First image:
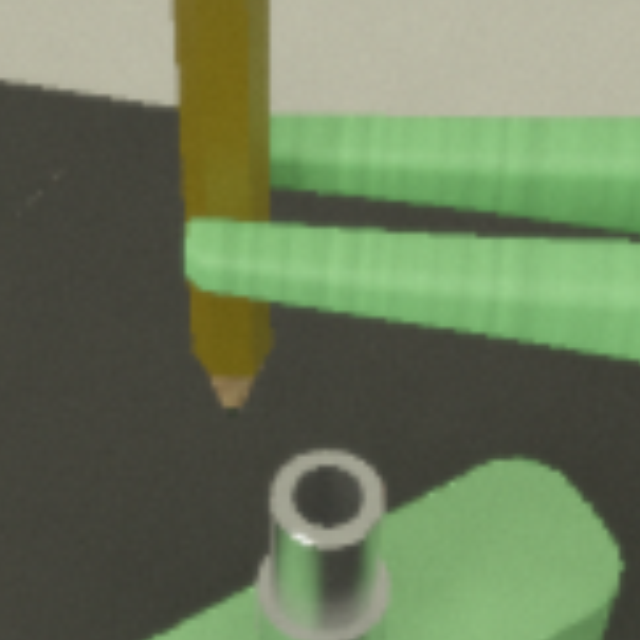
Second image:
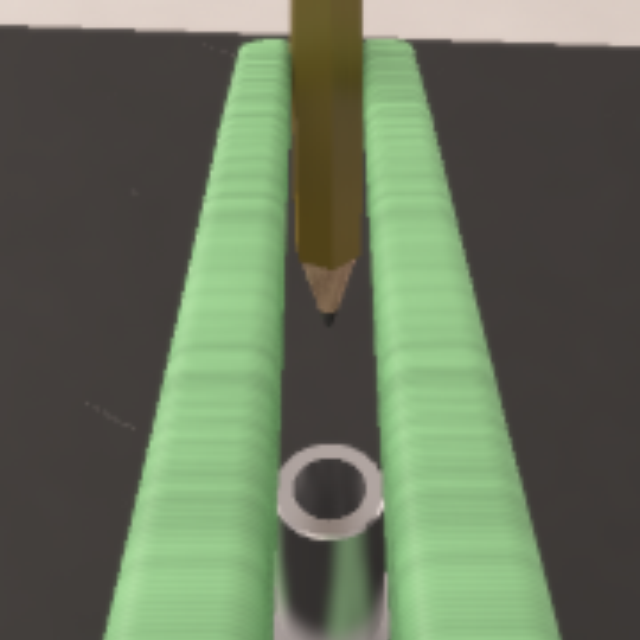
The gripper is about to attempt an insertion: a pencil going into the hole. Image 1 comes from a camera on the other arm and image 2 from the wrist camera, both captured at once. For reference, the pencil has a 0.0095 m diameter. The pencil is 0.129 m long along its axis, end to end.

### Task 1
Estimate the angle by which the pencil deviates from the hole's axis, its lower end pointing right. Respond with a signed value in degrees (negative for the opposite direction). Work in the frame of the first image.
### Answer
0
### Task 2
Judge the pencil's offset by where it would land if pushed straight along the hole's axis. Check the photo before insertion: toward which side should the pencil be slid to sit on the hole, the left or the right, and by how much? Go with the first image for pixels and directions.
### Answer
The right, 12 mm
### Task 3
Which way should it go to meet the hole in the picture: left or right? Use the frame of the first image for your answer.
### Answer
Right
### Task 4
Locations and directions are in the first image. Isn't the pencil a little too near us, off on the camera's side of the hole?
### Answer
No
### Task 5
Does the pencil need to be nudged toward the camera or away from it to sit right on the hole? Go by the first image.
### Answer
Toward it
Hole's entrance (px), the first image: (328, 496)
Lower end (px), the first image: (233, 414)
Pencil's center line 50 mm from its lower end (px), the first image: (225, 146)
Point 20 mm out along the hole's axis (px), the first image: (331, 412)
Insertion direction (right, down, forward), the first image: [-0.05, 0.44, 0.90]
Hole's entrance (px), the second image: (329, 488)
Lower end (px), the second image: (328, 324)
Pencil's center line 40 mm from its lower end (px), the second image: (326, 79)
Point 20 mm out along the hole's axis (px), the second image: (328, 380)
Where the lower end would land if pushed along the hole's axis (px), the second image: (329, 414)
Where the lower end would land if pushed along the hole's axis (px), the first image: (236, 487)
